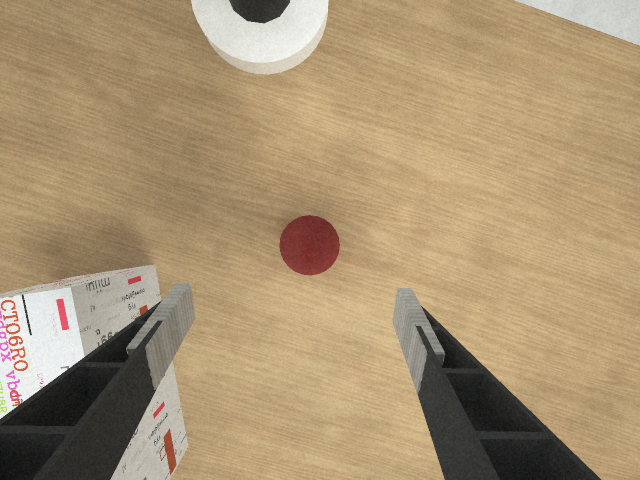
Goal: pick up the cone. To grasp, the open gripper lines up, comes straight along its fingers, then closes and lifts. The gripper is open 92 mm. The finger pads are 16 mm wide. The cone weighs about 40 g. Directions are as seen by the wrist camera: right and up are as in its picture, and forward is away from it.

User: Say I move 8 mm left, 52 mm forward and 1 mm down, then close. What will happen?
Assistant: The fingers miss it, and close on air.

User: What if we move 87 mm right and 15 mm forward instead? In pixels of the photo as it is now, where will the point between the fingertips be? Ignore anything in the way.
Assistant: (468, 297)

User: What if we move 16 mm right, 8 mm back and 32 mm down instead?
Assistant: (329, 381)

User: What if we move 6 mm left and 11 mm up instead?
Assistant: (281, 280)

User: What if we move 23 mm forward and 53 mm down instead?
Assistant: (297, 395)

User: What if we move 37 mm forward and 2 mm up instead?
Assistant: (299, 287)

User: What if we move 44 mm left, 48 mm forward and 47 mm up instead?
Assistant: (227, 210)

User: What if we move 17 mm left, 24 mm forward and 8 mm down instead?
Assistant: (266, 309)

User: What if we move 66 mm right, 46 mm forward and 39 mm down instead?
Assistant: (410, 353)
